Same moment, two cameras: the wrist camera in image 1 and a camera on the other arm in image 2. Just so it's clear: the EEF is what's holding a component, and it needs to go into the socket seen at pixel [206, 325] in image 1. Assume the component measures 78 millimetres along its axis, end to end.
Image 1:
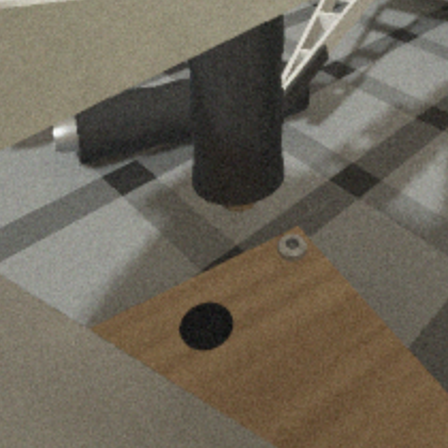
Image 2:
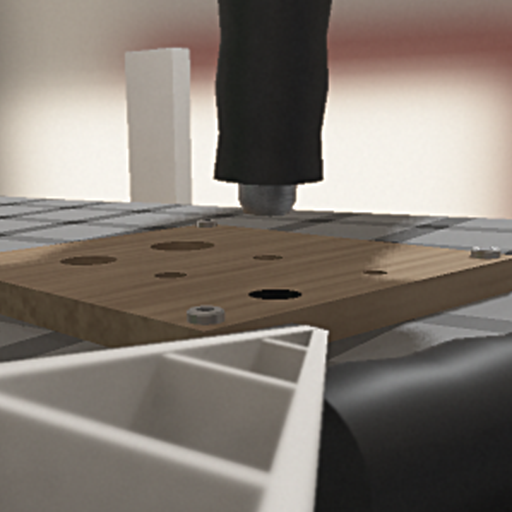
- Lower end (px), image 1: [239, 199]
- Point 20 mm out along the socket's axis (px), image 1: [205, 246]
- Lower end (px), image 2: [266, 212]
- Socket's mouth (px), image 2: [275, 294]
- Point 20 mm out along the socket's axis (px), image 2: [274, 193]
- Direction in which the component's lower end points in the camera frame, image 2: [0.00, 0.97, 0.23]
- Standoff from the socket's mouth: 18.1 mm
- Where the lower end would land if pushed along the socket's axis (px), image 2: [267, 311]
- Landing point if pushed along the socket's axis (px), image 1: [238, 264]
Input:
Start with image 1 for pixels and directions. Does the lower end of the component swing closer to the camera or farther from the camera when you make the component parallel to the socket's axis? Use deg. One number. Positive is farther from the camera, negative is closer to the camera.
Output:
3
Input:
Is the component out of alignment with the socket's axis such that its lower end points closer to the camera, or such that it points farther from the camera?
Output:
Closer
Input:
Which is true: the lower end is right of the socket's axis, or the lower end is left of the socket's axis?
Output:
Right
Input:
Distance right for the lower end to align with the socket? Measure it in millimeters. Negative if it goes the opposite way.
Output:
-6.7
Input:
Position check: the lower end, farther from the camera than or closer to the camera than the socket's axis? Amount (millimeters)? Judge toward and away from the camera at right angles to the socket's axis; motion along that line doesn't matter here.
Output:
Farther, 14.3 mm
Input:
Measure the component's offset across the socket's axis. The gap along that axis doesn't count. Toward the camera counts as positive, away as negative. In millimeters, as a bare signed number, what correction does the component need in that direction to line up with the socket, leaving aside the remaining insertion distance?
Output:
14.3
